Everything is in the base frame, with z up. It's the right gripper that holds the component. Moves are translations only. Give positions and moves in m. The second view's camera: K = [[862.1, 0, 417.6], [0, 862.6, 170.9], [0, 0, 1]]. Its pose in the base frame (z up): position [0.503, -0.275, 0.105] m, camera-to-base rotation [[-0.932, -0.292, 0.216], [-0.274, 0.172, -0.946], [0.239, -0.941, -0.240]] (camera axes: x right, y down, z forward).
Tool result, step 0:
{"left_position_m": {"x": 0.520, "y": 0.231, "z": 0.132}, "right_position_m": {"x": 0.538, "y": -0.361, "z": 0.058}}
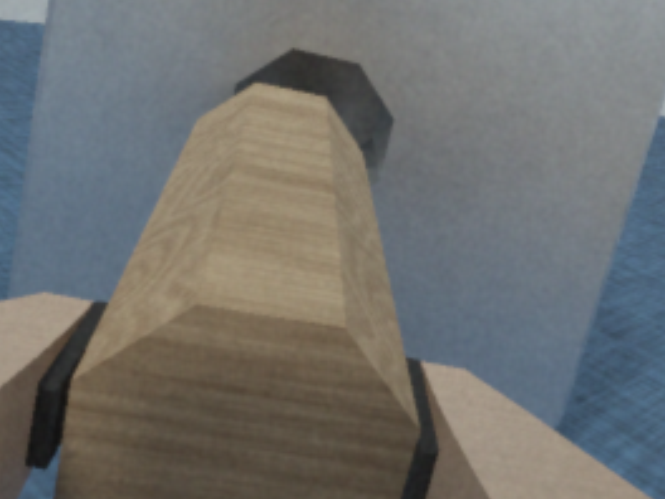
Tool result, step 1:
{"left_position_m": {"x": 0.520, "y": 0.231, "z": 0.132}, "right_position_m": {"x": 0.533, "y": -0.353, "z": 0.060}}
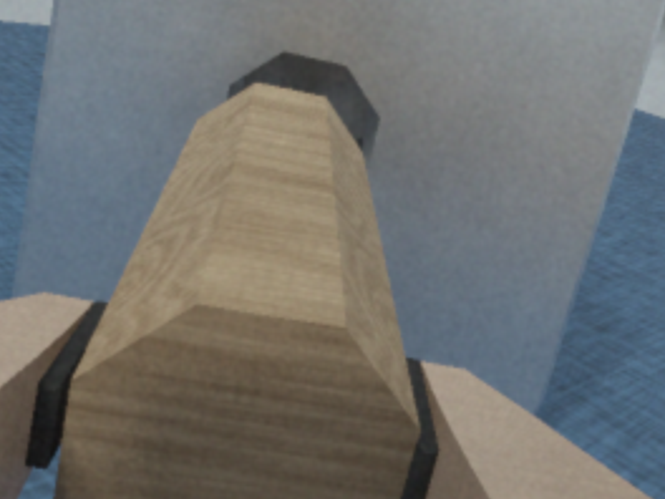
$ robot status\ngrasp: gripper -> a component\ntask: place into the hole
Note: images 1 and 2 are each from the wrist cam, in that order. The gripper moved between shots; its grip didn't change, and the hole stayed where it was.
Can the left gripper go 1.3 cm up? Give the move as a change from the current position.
{"x": 0.000, "y": 0.000, "z": 0.013}

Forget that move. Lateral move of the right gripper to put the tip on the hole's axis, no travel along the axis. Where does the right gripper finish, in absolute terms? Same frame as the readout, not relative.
{"x": 0.530, "y": -0.354, "z": 0.063}
